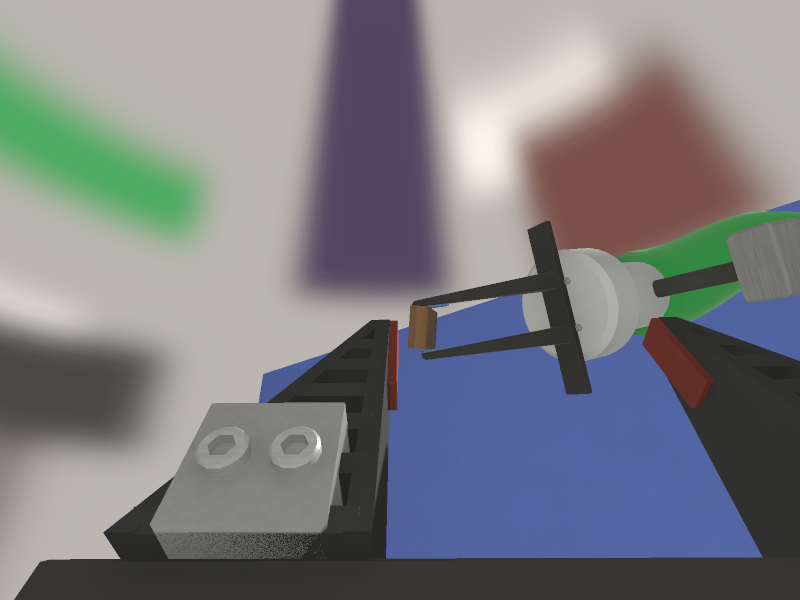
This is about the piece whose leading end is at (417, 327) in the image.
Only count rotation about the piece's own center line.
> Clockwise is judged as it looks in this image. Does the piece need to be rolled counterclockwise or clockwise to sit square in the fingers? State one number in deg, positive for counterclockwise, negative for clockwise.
15
